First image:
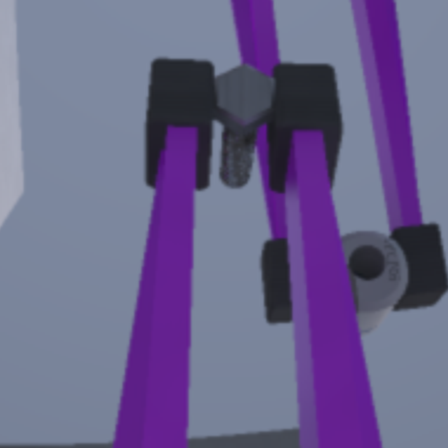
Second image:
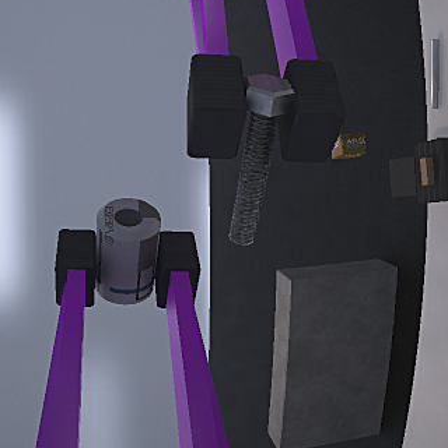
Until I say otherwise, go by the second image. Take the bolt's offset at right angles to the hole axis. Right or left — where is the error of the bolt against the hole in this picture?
Right
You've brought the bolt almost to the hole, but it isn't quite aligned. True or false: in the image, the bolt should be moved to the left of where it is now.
True
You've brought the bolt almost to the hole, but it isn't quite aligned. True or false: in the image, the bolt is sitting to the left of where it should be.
False
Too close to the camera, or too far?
Too close.
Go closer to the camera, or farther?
Farther.
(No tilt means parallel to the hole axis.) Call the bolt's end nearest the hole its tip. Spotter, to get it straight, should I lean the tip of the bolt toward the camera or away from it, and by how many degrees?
Away from the camera, 2°
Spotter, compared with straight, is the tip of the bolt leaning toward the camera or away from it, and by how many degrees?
Toward the camera, 2°
